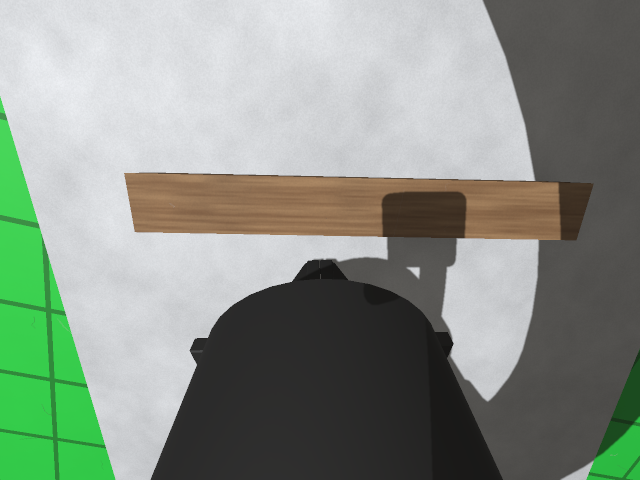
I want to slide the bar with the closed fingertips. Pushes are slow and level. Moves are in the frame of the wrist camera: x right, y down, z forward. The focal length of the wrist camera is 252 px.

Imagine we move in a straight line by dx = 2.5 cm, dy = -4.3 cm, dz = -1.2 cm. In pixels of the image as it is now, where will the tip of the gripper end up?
(367, 186)

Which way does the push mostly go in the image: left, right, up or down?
up

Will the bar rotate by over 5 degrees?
No

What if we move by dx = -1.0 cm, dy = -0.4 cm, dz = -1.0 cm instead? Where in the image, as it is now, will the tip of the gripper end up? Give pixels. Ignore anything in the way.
(301, 261)
